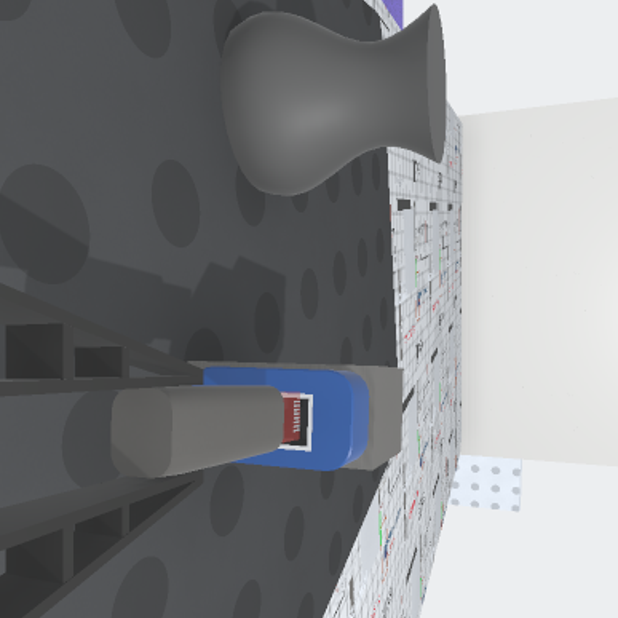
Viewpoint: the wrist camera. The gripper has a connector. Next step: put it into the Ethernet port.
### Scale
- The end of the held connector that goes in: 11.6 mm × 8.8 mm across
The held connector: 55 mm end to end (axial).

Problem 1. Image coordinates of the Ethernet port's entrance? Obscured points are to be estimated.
(294, 421)
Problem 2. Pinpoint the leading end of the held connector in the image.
(288, 415)
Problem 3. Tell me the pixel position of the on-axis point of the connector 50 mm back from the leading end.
(161, 430)
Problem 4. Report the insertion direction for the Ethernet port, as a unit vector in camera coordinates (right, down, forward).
[0.33, 0.02, 0.94]
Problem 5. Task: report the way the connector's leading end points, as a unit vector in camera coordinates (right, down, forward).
[0.37, 0.03, 0.93]
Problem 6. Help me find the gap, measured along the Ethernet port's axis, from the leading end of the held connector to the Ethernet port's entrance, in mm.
5.9 mm
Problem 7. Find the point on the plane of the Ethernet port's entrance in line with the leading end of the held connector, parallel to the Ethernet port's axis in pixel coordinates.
(296, 413)
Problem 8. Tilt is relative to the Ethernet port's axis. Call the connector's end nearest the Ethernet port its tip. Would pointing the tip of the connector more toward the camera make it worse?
Yes
